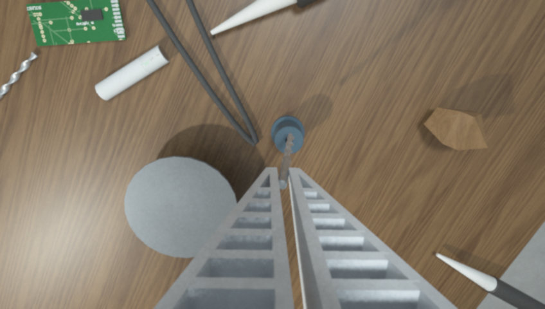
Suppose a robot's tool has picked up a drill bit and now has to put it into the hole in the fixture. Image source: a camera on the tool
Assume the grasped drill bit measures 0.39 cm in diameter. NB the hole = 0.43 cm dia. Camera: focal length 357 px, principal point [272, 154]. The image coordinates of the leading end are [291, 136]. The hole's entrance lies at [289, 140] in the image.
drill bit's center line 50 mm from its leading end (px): [283, 175]
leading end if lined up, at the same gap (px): [290, 145]
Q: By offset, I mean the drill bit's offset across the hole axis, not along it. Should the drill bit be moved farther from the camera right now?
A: Yes
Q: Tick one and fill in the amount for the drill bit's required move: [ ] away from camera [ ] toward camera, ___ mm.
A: Away from camera, 5.3 mm
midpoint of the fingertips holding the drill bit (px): [282, 172]
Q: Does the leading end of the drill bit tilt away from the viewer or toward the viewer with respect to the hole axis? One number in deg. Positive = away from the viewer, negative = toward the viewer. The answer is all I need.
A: -1
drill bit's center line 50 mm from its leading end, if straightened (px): [299, 170]
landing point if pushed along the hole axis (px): [290, 131]
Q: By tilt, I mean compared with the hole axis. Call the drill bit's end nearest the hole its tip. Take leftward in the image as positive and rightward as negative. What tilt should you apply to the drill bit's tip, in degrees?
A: 8°
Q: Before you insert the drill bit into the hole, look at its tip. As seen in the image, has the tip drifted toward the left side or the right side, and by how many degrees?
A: The right side, 8 degrees
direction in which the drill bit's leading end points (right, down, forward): [0.11, -0.37, 0.92]
